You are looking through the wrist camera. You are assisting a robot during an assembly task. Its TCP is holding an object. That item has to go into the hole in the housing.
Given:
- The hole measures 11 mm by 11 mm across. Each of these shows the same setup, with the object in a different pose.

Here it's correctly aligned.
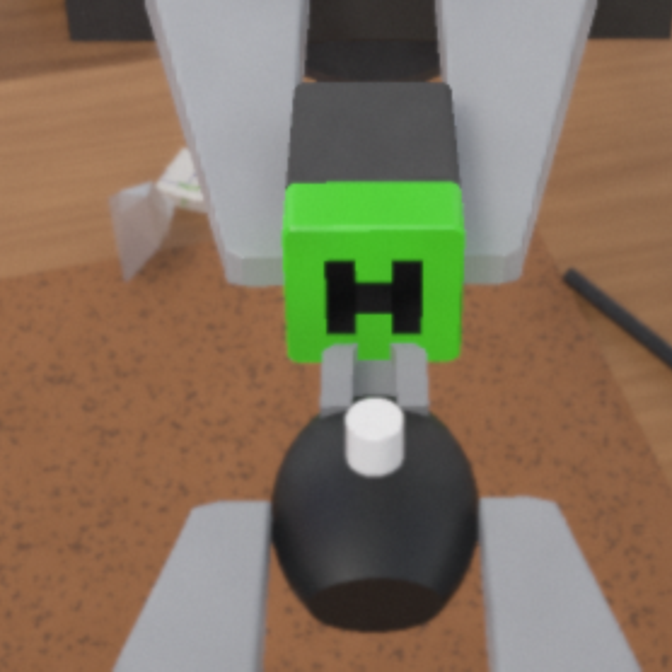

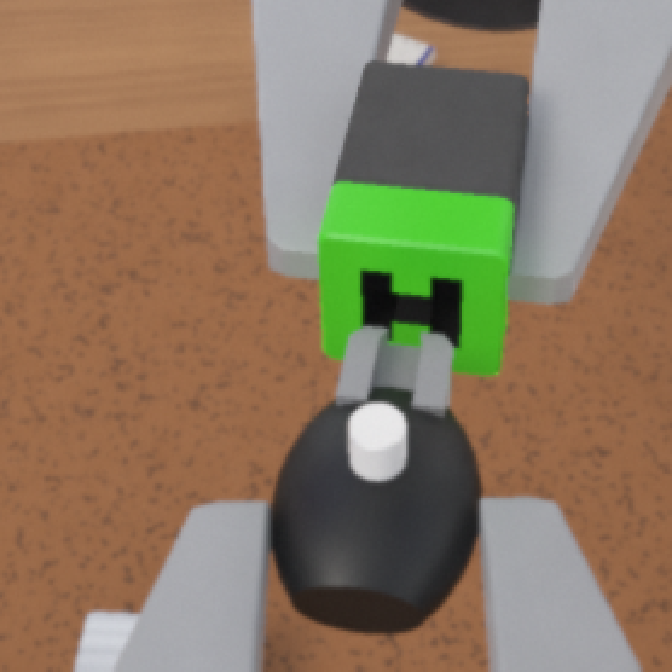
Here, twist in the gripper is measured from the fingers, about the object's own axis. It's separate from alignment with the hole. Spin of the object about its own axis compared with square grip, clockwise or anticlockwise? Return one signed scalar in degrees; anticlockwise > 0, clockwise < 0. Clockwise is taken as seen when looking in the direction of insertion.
0.6

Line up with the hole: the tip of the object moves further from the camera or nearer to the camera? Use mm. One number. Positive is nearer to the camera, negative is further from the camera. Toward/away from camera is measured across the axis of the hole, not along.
0.0

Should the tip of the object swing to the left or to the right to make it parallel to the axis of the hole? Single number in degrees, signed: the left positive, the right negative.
0.0

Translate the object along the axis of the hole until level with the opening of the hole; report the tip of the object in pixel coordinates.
(413, 310)

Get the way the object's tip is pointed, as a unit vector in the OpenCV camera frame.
[0.14, -0.63, 0.77]

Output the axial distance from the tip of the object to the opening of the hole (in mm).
6.5 mm

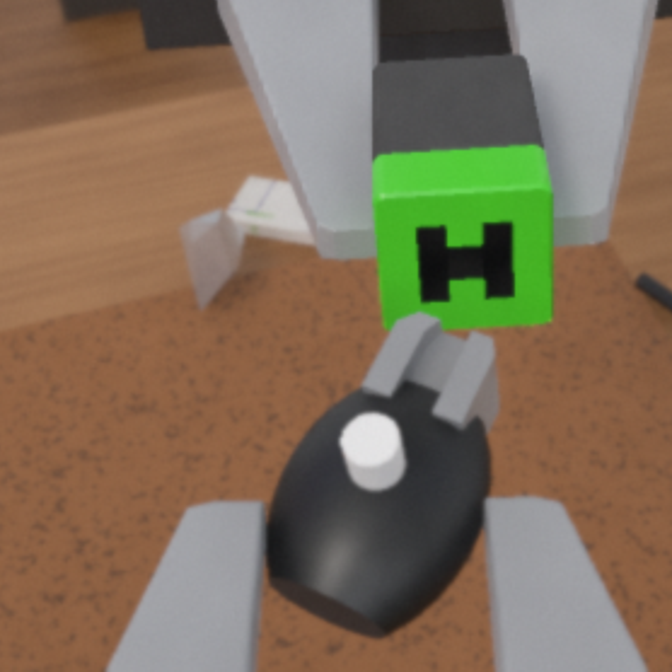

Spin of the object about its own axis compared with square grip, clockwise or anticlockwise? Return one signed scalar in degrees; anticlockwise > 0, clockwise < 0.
7.3

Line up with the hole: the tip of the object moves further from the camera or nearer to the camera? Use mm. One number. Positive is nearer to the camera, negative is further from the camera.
-3.7

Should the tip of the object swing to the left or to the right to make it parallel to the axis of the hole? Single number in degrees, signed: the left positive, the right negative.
28.3

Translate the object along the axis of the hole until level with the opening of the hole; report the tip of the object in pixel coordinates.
(450, 237)

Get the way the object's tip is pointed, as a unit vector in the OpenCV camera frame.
[0.43, -0.70, 0.57]

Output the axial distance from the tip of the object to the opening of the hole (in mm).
18.4 mm

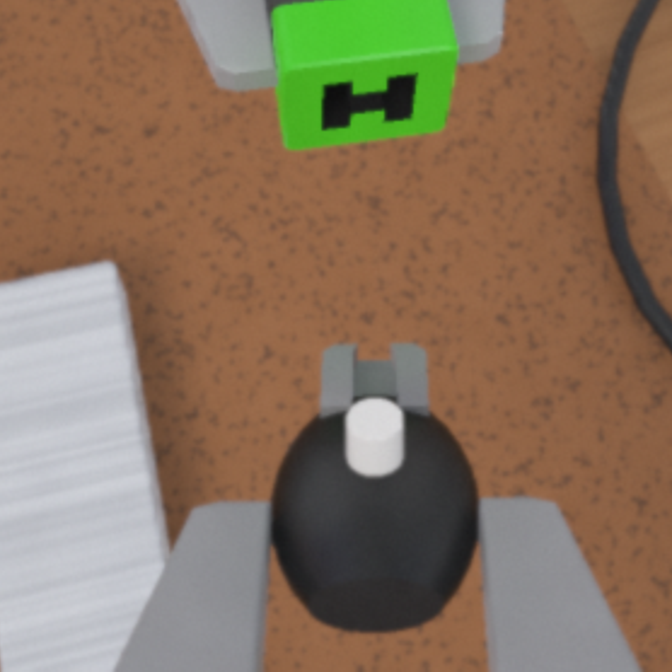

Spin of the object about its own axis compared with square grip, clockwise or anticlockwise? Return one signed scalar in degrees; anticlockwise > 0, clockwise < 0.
0.0

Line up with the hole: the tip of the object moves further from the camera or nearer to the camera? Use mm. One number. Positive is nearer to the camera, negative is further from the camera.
-0.2

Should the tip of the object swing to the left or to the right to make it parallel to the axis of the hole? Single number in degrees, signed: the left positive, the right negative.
6.1

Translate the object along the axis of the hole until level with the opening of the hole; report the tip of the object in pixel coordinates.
(329, 108)

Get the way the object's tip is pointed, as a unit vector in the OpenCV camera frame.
[-0.03, -0.54, 0.84]

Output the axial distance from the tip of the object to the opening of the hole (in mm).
32.3 mm
